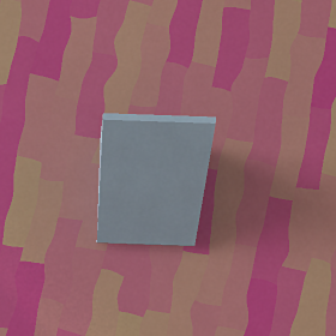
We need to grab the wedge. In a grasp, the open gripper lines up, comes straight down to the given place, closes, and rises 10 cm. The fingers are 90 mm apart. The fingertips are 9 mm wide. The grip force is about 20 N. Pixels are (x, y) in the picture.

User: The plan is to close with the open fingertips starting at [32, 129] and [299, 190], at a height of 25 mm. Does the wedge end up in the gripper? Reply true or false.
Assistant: true
